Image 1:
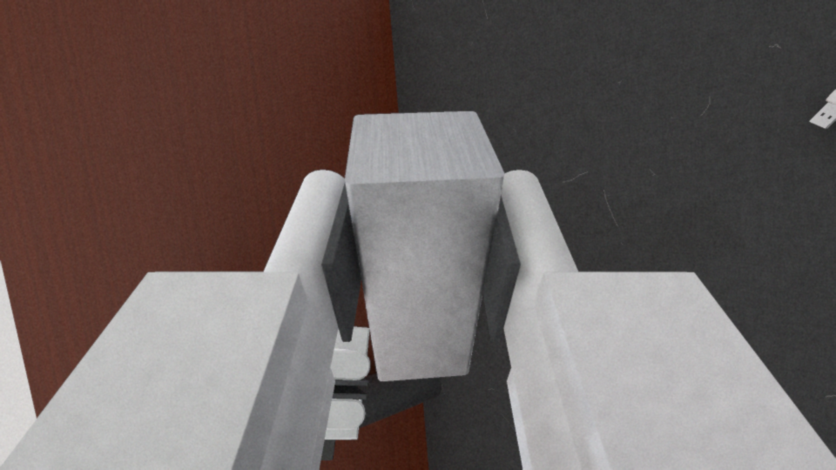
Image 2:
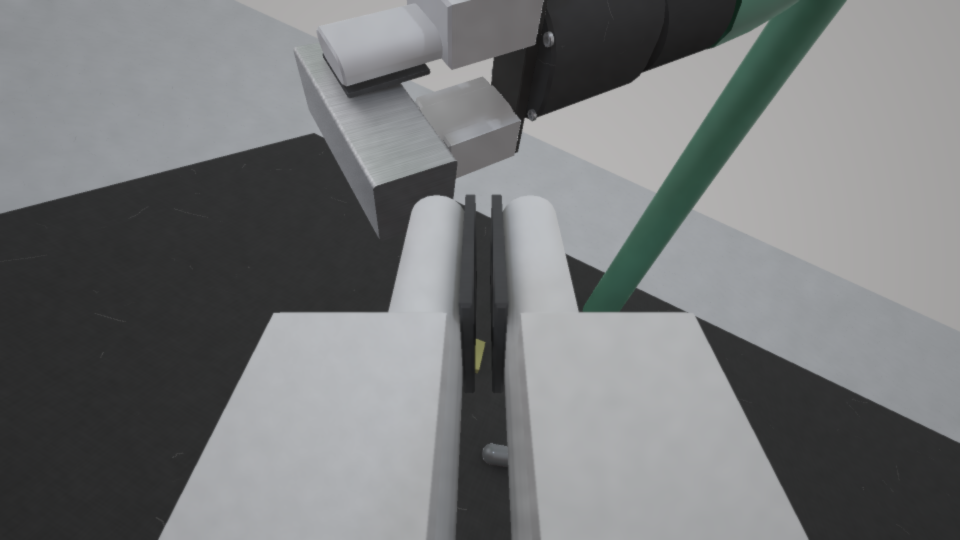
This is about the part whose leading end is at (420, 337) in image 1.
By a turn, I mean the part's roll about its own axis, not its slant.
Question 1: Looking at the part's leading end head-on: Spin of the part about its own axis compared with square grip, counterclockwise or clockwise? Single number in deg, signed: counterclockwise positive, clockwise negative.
-4
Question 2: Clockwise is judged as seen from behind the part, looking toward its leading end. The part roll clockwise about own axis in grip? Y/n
No
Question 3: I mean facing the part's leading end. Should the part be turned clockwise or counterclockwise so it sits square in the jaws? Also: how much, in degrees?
Counterclockwise, 4°
